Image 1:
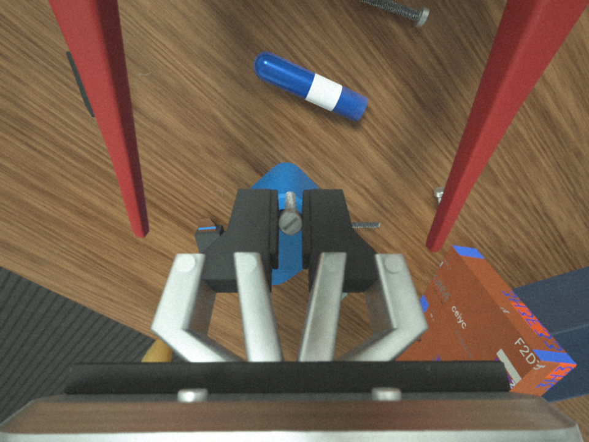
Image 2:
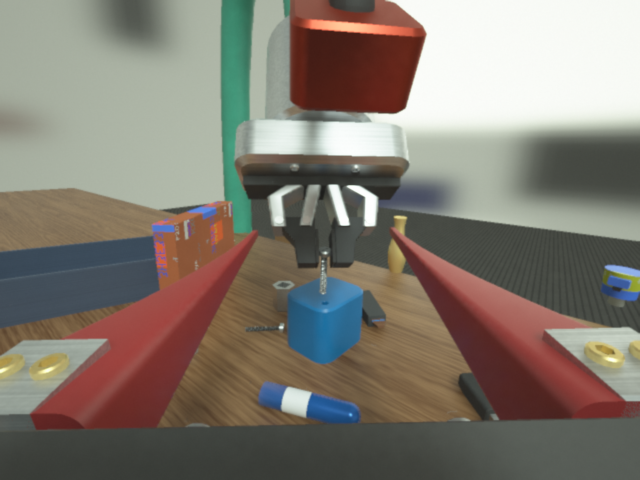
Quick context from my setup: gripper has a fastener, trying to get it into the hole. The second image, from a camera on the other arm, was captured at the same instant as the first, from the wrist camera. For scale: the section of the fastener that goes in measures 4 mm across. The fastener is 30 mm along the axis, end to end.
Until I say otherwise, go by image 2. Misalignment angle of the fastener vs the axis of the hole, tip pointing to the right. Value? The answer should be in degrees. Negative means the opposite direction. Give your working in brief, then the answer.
Tip at (322, 292)
20 mm back along its center line: (324, 264)
If it were straight, that would be at (323, 261)
The difference has a component of 0.7 px to the right
At about 1.69 px/mm, that's 0.7 / 1.69 = 0.4 mm
Its tail end leans asin(0.4 / 20) = 1° that way, so its tip points to the left
So: -1
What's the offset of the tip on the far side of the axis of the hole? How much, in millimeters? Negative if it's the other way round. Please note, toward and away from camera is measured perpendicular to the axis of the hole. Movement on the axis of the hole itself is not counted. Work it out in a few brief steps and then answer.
Image 2: tip at (322, 292), hole at (324, 302)
Image 1: tip at (290, 196), hole at (283, 214)
Let g be the gap along the axis, d the offset away from image 2's camera, and s the offset to the right in image 2
s ≈ -1.5 mm
In image 2 it looks 6.4 mm out along the axis: 0.88 g + 0.47 d = 6.4
In image 1 it looks -7.2 mm out along the axis: 0.51 g + 0.86 d - 0.05 s = -7.2
Solving: g = 17.3 mm, d = -18.7 mm
So: -18.7
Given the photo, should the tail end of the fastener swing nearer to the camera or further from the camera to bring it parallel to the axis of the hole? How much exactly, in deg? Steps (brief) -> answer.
Tip at (322, 292)
20 mm back along its center line: (324, 264)
If it were straight, that would be at (323, 261)
The difference has a component of 2.3 px nearer to the camera
At about 0.59 px/mm, that's 2.3 / 0.59 = 3.9 mm
Its tail end leans asin(3.9 / 20) = 11° that way, so its tip points further from the camera
So: Further, 11 degrees
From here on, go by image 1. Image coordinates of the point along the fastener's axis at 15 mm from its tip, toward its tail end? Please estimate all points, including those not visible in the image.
(290, 207)
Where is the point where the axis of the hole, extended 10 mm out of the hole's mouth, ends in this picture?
(282, 225)
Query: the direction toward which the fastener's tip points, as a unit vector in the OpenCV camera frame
[-0.01, -0.35, 0.94]
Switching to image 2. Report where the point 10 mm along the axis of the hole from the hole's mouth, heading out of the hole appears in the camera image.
(325, 289)
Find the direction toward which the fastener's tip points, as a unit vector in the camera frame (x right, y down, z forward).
[-0.04, 0.90, 0.43]
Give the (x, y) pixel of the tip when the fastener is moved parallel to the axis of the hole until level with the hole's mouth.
(322, 317)
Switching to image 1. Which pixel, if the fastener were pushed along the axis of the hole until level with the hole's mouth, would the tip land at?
(290, 178)
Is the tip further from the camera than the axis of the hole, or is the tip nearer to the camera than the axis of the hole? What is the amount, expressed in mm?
Nearer, 18.3 mm
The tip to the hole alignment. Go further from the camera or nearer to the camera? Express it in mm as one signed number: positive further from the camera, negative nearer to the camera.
+18.3
